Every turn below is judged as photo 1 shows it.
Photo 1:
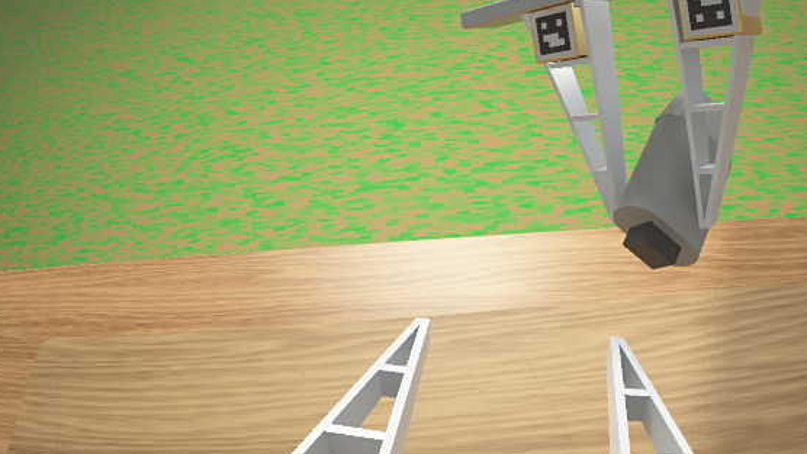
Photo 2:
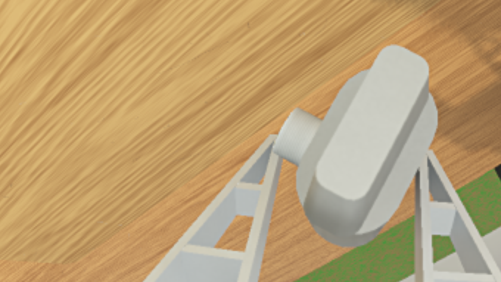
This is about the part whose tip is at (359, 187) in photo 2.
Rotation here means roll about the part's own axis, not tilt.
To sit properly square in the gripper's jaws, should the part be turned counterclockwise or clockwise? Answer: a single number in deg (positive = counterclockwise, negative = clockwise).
-23
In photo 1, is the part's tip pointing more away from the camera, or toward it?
toward
